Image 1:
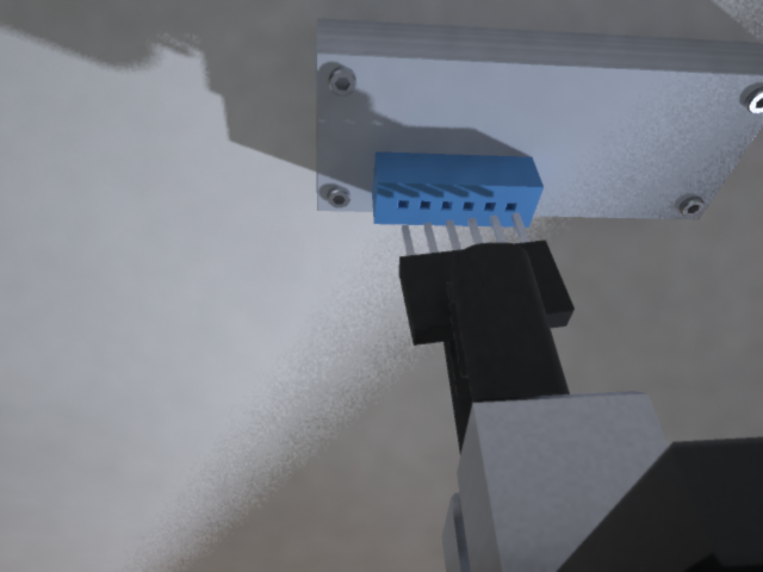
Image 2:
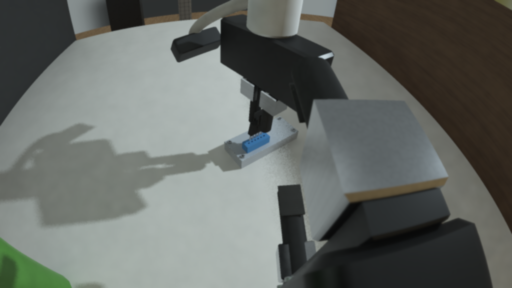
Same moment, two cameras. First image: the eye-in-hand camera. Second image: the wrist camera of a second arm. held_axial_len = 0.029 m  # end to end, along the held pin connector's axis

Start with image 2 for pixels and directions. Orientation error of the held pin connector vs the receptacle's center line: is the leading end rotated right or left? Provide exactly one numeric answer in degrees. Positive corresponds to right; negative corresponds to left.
-6
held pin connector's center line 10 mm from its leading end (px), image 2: (258, 131)

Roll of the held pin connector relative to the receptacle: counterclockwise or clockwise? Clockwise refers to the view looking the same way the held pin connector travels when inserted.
counterclockwise

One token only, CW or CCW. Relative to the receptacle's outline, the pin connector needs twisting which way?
CW
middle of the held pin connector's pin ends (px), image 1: (460, 221)
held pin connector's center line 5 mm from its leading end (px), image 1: (465, 237)
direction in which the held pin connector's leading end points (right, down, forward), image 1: [-0.14, -0.79, 0.60]
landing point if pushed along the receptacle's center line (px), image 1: (457, 206)

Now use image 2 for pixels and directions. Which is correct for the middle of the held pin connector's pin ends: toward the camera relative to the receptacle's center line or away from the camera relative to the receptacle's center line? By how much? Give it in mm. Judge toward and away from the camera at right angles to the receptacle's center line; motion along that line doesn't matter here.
toward, 0.1 mm

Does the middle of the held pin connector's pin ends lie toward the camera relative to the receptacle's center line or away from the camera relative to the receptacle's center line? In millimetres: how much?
toward, 0.1 mm
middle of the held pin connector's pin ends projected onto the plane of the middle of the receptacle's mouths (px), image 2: (256, 139)
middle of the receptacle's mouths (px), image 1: (457, 206)
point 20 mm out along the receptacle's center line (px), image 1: (471, 269)
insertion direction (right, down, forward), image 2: [-0.07, 0.69, 0.72]
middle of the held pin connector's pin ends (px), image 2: (256, 136)
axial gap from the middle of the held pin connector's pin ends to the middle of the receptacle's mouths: 5.1 mm
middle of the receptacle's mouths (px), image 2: (256, 139)
